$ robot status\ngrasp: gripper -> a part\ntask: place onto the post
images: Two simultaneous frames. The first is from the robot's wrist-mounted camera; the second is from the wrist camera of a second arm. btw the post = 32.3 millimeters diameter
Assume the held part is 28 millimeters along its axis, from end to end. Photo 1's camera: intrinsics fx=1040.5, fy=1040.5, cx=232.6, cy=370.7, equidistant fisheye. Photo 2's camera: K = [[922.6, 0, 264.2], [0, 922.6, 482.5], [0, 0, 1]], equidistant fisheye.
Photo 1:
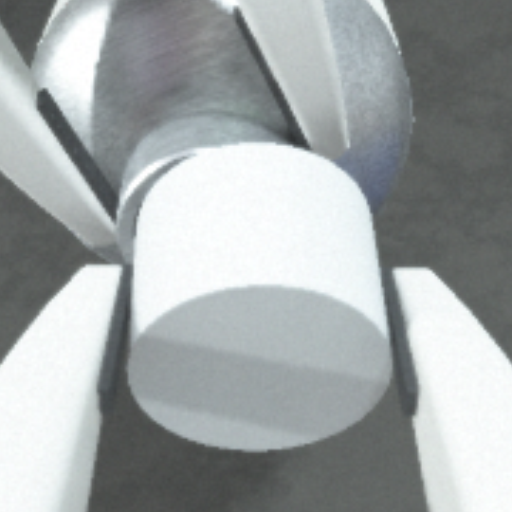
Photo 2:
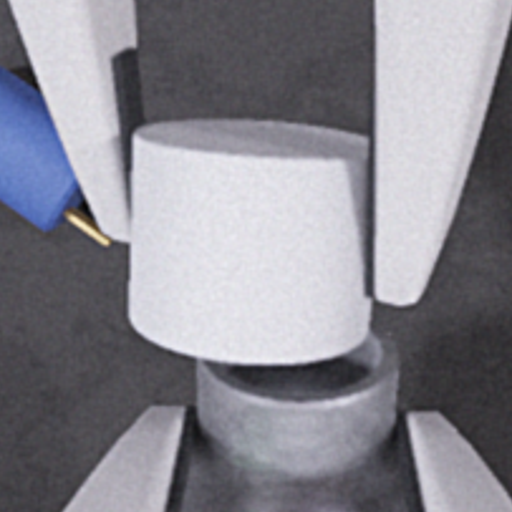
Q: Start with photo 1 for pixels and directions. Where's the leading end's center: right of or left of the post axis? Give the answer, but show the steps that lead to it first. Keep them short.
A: Leading end at (254, 233), post at (213, 236)
Gap along the axis ≈ 5.8 mm
Pushed straight on, it lands at (253, 213)
Its miss has a component of 39.9 px right
Scale that way ≈ 6.22 px/mm
Offset = 39.9 / 6.22 = 6.4 mm
So: Right
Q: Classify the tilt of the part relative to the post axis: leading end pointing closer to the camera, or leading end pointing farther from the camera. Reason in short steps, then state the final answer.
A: If it were straight, the part would be seen about 33° from end-on
It's seen about 44° from end-on
Its rear end leans 44 - 33 = 11° farther from the camera, so its leading end points closer to the camera
So: Closer
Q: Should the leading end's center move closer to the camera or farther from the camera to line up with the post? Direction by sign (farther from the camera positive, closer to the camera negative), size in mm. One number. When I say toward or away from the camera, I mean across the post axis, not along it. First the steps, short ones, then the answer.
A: Photo 1: leading end at (254, 233), post at (213, 236)
Photo 2: leading end at (249, 318), post at (298, 346)
Let g be the gap along the axis, d the offset away from photo 1's camera, and s the offset to the right in photo 1
s ≈ 6.4 mm
In photo 1 it looks -0.7 mm out along the axis: 0.55 g + 0.84 d - 0.03 s = -0.7
In photo 2 it looks 4.2 mm out along the axis: 0.85 g + 0.48 d + 0.21 s = 4.2
Solving: g = 5.9 mm, d = -4.5 mm
So: 4.5
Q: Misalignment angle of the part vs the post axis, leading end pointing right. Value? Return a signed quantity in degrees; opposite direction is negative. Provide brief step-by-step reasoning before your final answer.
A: Leading end at (254, 233)
20 mm back along its center line: (258, 330)
If it were straight, that would be at (256, 311)
The difference has a component of 2.7 px right
At about 7.1 px/mm, that's 2.7 / 7.1 = 0.4 mm
Its rear end leans asin(0.4 / 20) = 1° that way, so its leading end points left
So: -1
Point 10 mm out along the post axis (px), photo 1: (212, 271)
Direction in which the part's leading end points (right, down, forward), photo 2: [-0.07, 0.86, 0.50]
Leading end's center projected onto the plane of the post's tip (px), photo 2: (249, 350)
